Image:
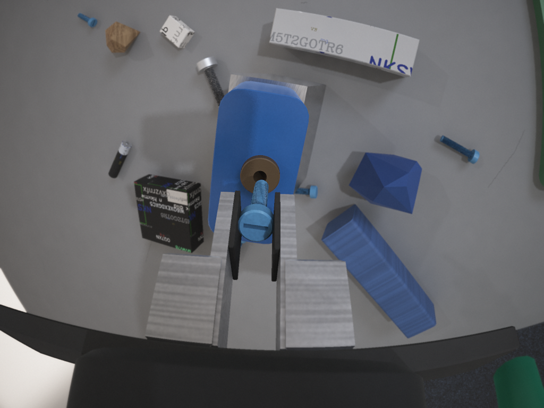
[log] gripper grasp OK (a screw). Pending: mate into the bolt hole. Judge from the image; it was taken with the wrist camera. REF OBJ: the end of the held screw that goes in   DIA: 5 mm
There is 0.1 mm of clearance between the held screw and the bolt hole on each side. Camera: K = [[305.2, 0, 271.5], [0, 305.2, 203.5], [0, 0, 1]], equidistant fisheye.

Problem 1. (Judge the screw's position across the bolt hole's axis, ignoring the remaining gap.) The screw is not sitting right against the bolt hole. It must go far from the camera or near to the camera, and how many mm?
Far from the camera, by 1.9 mm.
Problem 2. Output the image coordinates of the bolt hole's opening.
x=259, y=177
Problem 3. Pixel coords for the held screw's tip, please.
x=261, y=186
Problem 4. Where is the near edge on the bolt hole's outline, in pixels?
x=260, y=170
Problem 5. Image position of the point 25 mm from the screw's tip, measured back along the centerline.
x=256, y=219
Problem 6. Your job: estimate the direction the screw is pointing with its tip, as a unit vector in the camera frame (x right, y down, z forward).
[0.02, -0.41, 0.91]
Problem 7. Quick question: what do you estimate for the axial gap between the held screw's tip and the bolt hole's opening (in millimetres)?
12.9 mm
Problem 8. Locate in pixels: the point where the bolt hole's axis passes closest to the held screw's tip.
x=258, y=190
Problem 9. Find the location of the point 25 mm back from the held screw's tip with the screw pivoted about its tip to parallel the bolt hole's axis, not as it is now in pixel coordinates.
x=258, y=222
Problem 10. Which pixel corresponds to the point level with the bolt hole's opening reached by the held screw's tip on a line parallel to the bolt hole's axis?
x=262, y=172
